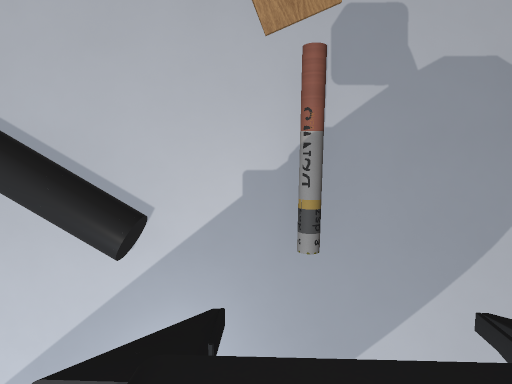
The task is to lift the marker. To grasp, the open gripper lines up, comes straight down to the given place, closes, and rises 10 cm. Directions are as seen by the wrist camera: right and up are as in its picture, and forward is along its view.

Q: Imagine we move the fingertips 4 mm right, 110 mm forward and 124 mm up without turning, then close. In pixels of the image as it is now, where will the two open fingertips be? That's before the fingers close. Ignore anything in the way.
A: [245, 77] and [375, 74]

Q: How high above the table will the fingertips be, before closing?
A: 5 mm

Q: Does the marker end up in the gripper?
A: Yes

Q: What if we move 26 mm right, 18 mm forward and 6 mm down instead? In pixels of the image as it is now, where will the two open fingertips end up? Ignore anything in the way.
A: [291, 316] and [510, 320]

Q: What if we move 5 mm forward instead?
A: [226, 311] and [465, 315]
